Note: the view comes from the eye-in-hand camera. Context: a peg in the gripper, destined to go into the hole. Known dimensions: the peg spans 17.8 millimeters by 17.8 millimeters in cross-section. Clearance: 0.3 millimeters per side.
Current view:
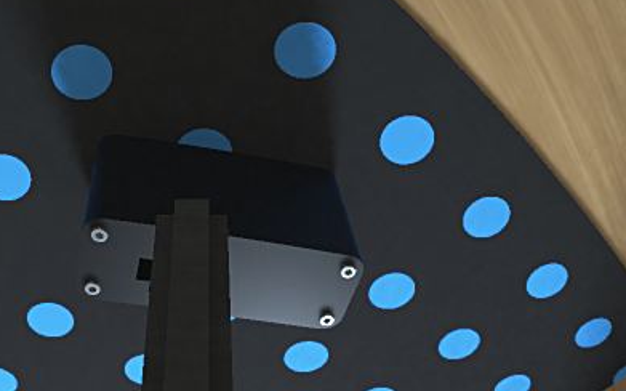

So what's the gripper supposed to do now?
Roll the peg 12° clockwise, as seen from its back end. Shift the peg 7 mm left and 36 mm to the far side. Then slide it straight in.
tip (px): (192, 227)
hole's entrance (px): (166, 272)
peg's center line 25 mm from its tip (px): (190, 292)
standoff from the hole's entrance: 24 mm
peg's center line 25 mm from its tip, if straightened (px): (193, 292)
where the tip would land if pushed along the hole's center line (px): (191, 177)
